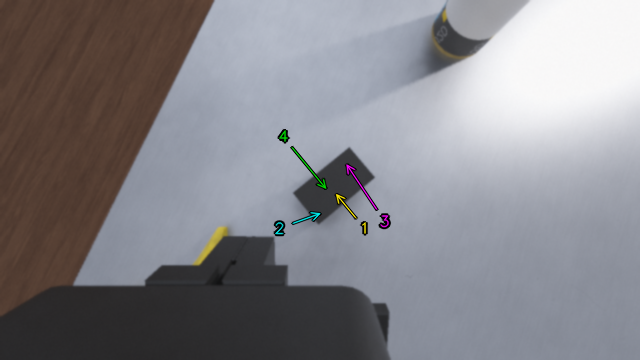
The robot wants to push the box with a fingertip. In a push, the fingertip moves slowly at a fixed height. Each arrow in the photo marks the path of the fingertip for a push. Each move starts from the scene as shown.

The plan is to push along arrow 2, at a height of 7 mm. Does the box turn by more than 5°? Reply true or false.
true

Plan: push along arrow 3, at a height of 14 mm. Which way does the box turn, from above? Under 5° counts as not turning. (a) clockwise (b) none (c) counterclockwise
c
